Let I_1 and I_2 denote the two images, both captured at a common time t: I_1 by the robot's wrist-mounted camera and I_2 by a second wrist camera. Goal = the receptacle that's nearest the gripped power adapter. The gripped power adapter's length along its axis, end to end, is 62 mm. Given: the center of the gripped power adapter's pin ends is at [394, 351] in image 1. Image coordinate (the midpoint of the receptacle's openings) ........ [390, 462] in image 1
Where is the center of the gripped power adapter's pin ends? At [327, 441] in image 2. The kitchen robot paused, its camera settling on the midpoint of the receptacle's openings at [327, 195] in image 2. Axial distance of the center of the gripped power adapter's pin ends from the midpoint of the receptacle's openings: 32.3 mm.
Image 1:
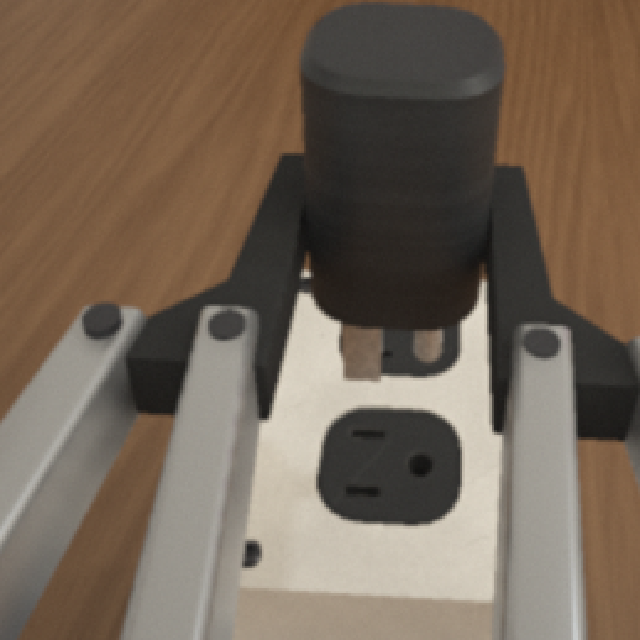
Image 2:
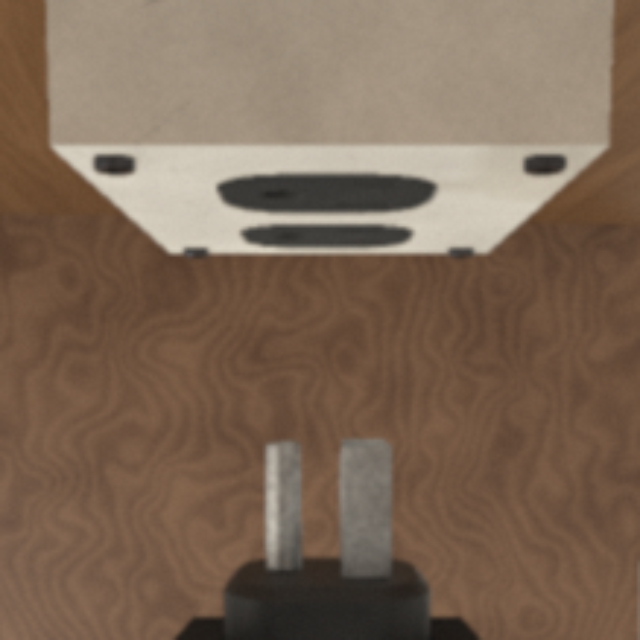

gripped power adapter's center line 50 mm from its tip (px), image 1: [401, 114]
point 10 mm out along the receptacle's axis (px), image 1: [391, 430]
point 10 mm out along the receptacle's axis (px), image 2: [327, 273]
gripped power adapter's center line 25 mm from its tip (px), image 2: [327, 622]
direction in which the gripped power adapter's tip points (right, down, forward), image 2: [0.00, -0.99, -0.11]
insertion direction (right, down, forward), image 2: [0.00, -0.99, -0.11]
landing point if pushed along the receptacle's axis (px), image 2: [327, 195]
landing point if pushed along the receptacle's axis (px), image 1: [390, 462]
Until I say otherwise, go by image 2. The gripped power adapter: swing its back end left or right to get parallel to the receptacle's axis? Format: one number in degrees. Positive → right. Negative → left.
0
